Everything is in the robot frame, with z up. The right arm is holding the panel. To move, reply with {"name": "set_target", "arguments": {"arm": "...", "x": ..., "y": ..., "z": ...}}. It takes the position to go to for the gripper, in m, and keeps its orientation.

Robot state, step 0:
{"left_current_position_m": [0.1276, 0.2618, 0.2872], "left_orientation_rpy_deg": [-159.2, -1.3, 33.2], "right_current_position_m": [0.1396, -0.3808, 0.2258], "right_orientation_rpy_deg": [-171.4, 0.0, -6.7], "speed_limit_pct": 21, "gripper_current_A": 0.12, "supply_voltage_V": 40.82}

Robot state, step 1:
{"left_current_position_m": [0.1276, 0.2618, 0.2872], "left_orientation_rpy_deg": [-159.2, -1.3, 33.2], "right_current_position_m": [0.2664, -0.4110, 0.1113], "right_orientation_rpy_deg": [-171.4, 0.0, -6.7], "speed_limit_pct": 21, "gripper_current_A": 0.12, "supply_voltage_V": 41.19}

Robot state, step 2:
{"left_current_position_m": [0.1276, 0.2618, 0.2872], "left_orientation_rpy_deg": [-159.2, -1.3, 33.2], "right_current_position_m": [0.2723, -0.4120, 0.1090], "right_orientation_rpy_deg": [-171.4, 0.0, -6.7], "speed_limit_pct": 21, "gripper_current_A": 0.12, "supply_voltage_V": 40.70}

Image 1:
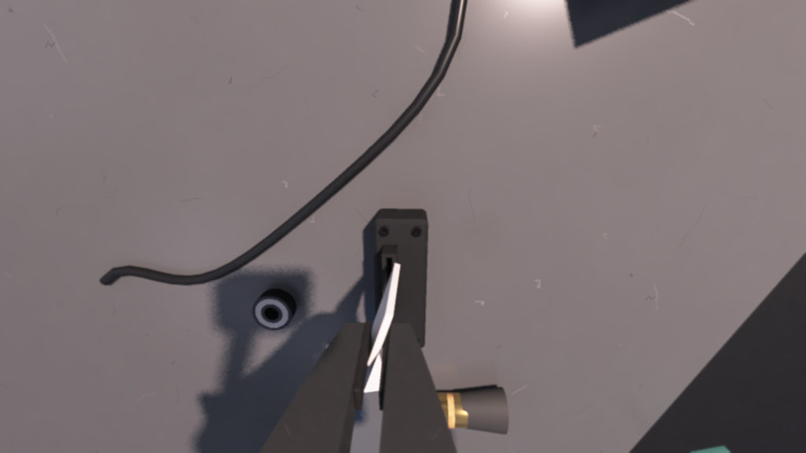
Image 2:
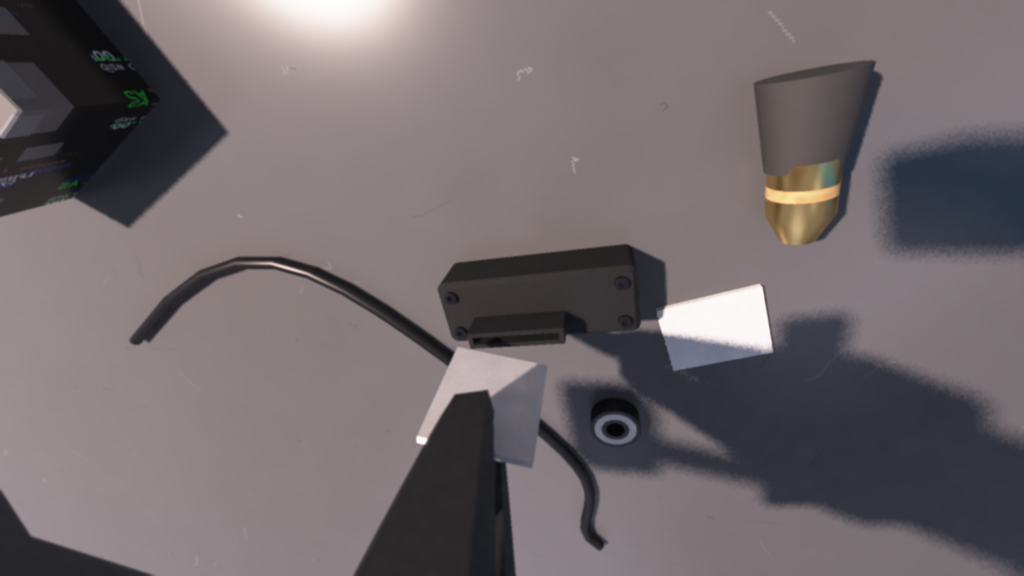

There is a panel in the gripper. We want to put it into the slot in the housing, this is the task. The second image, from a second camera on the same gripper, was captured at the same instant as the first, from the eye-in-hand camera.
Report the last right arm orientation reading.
[-171.4, 0.0, -6.7]
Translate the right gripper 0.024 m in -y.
{"name": "set_target", "arguments": {"arm": "right", "x": 0.2723, "y": -0.4360, "z": 0.1090}}
